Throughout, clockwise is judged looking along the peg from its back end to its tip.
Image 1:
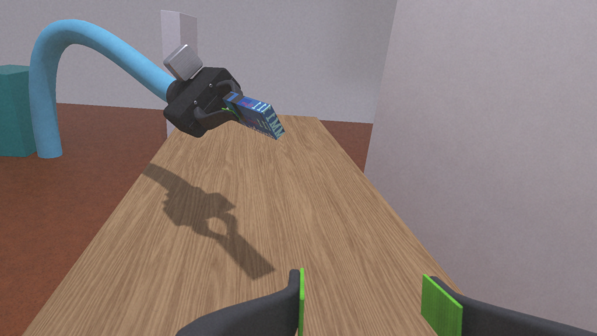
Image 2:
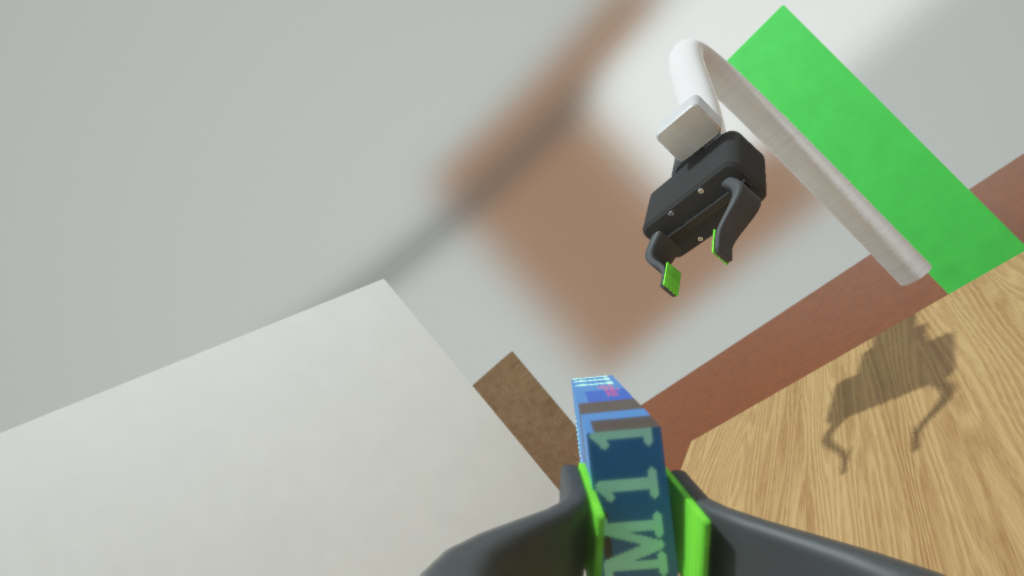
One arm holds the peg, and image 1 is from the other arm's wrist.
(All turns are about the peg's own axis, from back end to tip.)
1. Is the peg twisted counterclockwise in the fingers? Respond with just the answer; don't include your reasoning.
yes
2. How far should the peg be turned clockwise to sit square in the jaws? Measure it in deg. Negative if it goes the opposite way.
9
